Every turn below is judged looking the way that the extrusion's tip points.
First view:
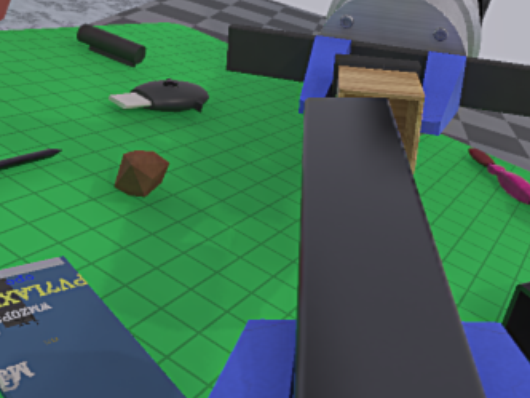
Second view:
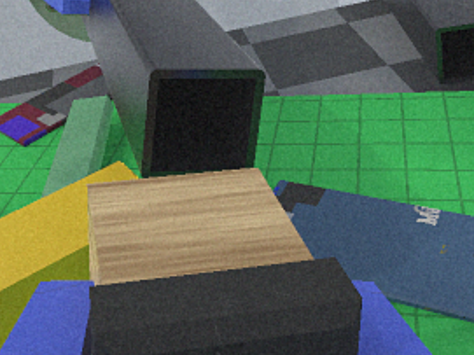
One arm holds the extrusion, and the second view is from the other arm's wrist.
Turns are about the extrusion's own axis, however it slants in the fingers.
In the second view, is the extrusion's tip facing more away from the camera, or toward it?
toward
